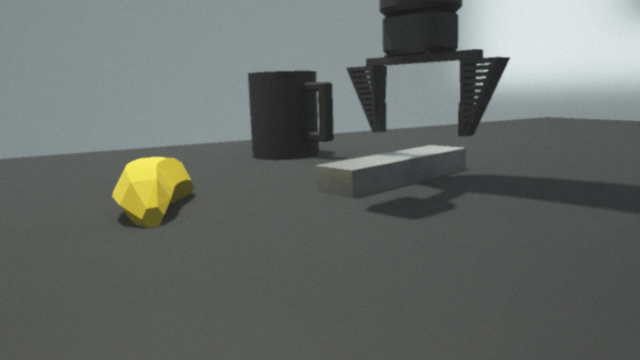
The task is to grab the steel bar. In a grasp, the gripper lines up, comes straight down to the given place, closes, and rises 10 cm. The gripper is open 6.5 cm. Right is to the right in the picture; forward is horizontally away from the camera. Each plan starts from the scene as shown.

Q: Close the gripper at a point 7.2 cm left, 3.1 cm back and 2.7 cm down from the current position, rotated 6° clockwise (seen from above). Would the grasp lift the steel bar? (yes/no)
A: no

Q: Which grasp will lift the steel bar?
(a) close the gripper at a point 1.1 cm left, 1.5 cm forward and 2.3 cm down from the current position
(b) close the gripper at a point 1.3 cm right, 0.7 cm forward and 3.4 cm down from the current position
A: (a)

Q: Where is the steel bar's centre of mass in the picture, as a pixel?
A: [397, 167]

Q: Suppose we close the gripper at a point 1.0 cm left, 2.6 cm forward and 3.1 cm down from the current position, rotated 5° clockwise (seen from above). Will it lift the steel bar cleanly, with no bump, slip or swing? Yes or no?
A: Yes

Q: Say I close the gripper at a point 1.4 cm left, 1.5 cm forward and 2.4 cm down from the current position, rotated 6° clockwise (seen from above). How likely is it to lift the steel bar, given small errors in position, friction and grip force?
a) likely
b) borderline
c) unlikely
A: a

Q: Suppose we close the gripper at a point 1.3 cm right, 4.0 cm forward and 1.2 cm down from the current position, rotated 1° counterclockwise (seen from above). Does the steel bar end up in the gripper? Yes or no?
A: No

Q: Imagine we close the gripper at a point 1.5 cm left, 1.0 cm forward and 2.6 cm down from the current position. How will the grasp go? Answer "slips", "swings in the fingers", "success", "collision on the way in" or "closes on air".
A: success

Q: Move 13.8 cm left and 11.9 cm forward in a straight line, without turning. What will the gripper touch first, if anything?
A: Nothing

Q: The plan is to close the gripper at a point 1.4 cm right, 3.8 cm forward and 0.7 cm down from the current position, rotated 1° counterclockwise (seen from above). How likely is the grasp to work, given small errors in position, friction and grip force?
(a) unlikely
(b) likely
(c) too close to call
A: a

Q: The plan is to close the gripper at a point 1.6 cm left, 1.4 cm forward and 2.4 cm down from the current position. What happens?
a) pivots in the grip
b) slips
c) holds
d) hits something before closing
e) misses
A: c

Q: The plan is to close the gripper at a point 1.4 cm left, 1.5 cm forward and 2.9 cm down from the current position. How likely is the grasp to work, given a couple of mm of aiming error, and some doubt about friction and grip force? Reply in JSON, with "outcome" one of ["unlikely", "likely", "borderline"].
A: {"outcome": "likely"}

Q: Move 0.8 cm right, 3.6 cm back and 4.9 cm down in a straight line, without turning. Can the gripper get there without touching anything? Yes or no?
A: No
